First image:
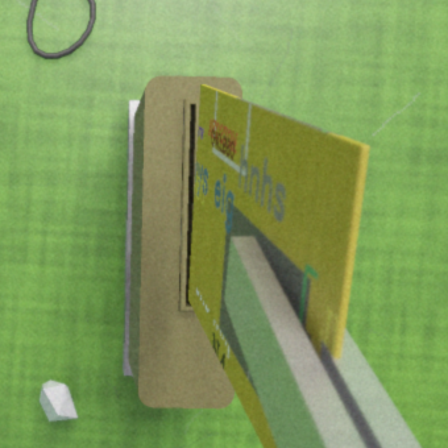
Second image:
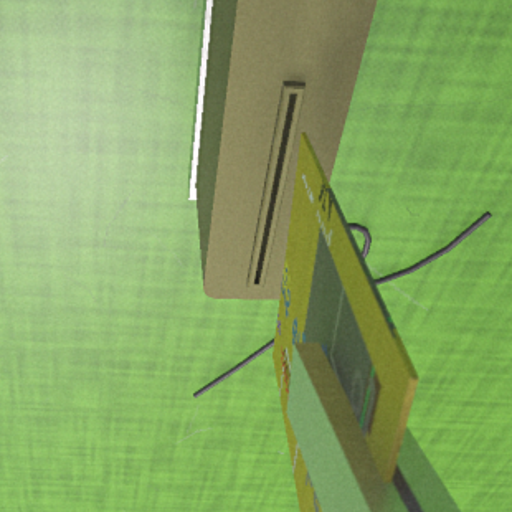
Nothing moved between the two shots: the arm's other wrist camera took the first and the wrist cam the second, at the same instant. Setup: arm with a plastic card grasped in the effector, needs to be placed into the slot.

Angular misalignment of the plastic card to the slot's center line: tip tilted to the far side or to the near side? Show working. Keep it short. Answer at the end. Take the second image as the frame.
Tip at (287, 254)
30 mm back along its center line: (305, 323)
If it were straight, that would be at (307, 357)
The difference has a component of 28.7 px to the near side
At about 3.38 px/mm, that's 28.7 / 3.38 = 8.5 mm
Its tail end leans asin(8.5 / 30) = 16° that way, so its tip points to the far side
Answer: Far side
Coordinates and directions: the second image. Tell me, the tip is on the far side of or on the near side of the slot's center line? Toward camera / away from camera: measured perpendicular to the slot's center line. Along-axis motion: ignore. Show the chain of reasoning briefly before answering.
Tip at (287, 254), slot at (273, 200)
Gap along the axis ≈ 16.9 mm
Pushed straight in, it lands at (277, 206)
Its miss has a component of 6.4 px to the far side
Scale that way ≈ 3.34 px/mm
Offset = 6.4 / 3.34 = 1.9 mm
Answer: Far side
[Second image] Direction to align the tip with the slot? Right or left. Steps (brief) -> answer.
Tip at (287, 254), slot at (273, 200)
Gap along the axis ≈ 16.9 mm
Pushed straight in, it lands at (277, 206)
Its miss has a component of 3.7 px right
Scale that way ≈ 4.35 px/mm
Offset = 3.7 / 4.35 = 0.9 mm
Answer: Left
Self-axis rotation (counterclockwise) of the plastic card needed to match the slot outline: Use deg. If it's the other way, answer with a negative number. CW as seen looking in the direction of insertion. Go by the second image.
-1
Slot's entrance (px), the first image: (190, 205)
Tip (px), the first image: (195, 197)
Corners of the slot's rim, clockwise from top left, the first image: (190, 107), (195, 107), (191, 302), (185, 302)
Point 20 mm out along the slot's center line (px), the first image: (203, 203)
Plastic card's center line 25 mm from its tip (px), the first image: (220, 225)
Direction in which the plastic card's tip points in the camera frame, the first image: [-0.05, -0.31, 0.95]
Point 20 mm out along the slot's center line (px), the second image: (284, 258)
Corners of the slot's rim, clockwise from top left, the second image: (289, 97), (296, 97), (259, 281), (254, 281)
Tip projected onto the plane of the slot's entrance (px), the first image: (185, 199)
